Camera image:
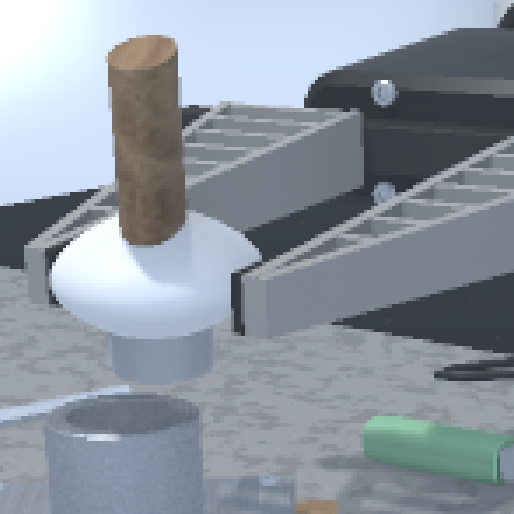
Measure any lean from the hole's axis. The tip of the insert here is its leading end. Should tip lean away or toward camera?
toward
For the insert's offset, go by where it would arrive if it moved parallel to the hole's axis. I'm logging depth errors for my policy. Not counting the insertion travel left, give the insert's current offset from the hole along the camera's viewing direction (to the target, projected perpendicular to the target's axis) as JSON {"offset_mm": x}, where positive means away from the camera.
{"offset_mm": -8}
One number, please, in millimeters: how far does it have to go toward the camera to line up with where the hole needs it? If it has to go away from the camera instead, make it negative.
-8 mm
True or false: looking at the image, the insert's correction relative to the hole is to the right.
False
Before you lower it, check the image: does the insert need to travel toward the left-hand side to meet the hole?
Yes
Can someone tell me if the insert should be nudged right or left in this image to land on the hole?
It should be nudged left.
